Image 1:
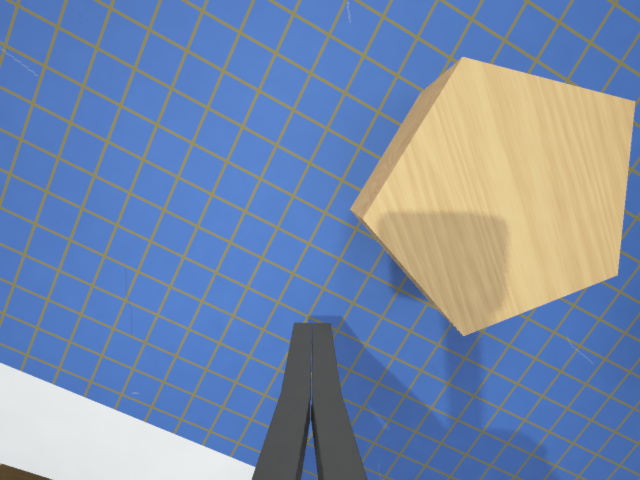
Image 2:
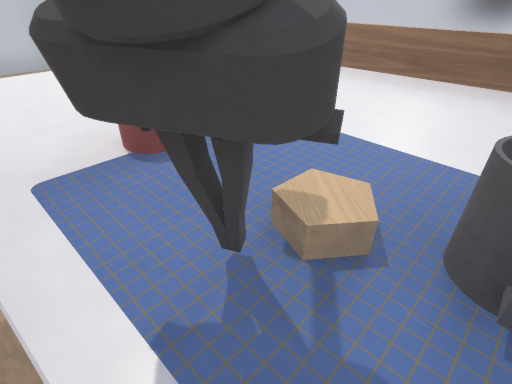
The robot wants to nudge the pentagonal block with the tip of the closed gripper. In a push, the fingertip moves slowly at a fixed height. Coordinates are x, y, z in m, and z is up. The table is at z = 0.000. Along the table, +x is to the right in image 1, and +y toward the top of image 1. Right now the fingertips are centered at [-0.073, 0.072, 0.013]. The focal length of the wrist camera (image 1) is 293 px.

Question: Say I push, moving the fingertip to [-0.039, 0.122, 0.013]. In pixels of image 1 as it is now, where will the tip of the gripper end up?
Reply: [400, 213]

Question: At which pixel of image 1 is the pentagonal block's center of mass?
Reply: [478, 201]

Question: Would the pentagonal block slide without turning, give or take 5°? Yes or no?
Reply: No

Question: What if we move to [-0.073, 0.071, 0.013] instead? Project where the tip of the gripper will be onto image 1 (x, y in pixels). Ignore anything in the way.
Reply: [312, 337]

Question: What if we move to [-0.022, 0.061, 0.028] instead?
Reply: [449, 381]

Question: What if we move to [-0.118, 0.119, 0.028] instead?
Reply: [172, 226]
